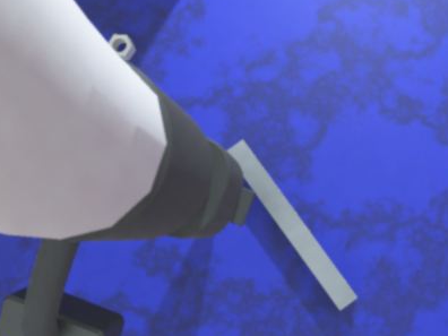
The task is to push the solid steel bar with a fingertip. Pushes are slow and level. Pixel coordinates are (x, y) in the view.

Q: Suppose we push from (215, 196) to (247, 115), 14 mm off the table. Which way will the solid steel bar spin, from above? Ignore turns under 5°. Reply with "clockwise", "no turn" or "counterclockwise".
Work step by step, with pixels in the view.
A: In the view, it goes mostly up.
The center of mass is at (291, 223).
The push's line passes left of the center of mass.
Pushing up, left of the center of mass, turns it clockwise.
Answer: clockwise
